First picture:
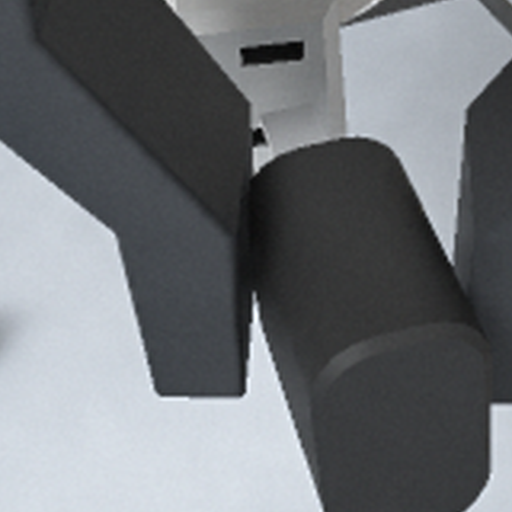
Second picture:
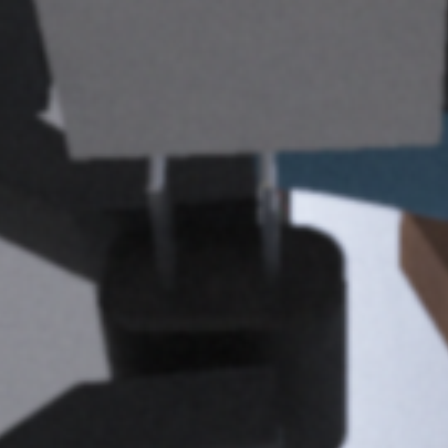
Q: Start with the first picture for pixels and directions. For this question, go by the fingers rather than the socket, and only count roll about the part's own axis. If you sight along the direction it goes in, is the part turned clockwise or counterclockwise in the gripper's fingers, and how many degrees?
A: Counterclockwise, 5 degrees
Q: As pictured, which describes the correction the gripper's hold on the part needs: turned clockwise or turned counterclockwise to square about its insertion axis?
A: It needs to be turned clockwise.
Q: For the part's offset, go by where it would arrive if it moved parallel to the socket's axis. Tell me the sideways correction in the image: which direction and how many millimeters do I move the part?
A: Left, 0.8 mm
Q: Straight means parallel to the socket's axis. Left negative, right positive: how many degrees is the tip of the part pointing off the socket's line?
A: -9°
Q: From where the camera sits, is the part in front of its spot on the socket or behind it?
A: behind
